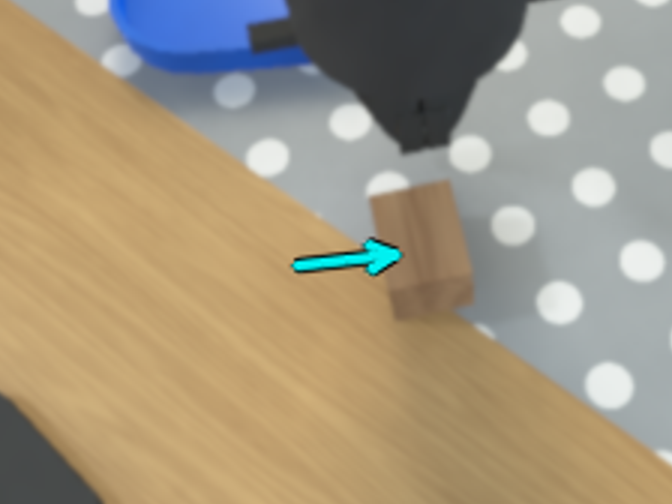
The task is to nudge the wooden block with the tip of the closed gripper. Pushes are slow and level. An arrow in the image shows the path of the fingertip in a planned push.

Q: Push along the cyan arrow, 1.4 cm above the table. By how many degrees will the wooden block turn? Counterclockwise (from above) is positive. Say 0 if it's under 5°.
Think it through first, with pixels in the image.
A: The push goes from [297, 265] to [394, 254].
In the image, it goes mostly right.
The center of mass is at [422, 251].
The push's line passes through the center of mass.
Pushing right, through the center of mass, slides it with almost no turn.
Answer: 0
